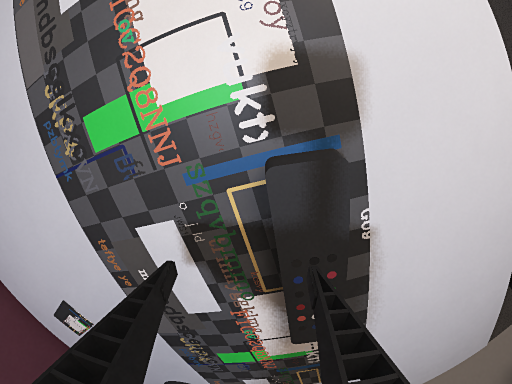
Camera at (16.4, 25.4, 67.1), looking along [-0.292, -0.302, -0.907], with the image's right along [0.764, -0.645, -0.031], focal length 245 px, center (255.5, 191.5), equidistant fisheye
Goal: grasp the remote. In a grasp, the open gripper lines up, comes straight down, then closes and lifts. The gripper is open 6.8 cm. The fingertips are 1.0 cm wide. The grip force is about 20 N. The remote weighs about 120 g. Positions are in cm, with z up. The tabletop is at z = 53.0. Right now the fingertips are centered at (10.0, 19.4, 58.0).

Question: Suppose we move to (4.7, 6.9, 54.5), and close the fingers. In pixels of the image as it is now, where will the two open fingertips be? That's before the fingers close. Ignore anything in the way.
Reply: (255, 341) and (325, 340)

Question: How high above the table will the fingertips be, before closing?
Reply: 1.5 cm

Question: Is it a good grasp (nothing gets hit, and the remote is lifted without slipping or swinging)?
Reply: No.

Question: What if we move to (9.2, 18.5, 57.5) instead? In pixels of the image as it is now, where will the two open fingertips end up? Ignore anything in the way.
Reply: (182, 276) and (302, 281)
